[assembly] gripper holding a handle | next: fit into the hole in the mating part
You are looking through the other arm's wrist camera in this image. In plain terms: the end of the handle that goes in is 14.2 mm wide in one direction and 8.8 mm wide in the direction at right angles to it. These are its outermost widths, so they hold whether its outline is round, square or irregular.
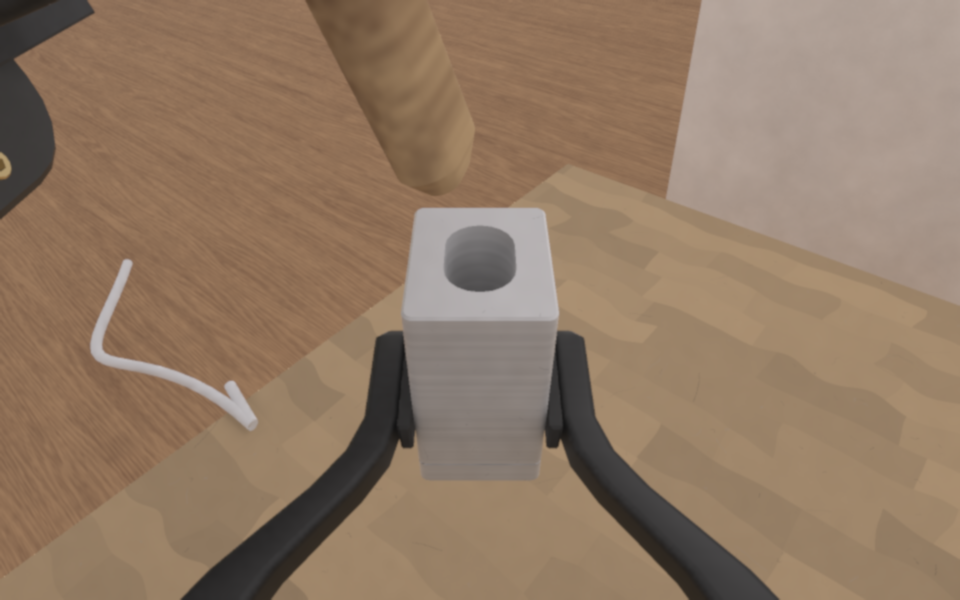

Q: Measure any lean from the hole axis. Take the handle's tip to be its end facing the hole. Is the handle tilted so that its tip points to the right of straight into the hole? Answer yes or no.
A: yes
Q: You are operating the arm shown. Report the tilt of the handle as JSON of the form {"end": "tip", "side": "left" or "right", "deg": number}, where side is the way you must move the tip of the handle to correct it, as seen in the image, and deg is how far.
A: {"end": "tip", "side": "left", "deg": 19}
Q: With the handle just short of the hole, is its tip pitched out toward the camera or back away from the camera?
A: Back away from the camera
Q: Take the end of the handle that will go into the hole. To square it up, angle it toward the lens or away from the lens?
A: Toward the lens
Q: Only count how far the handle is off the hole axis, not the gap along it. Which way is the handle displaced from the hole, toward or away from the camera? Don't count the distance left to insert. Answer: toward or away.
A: toward
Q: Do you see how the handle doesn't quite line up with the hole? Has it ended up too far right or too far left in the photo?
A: It's ended up too far left.
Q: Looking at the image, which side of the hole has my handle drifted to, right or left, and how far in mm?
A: Left, 4.4 mm
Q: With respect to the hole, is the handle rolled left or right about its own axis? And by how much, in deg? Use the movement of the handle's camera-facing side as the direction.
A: left, 19°
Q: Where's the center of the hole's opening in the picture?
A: [480, 256]
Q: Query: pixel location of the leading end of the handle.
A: [447, 175]
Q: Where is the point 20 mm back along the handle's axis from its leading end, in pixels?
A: [383, 32]
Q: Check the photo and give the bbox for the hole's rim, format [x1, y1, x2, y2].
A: [443, 225, 516, 291]
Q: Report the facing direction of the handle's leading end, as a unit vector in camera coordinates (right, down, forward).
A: [0.32, 0.65, 0.69]
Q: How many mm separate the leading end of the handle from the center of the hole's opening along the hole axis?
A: 15.4 mm
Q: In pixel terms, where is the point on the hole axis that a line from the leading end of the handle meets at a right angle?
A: [480, 167]
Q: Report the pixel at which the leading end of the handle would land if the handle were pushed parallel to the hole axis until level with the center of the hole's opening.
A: [451, 264]
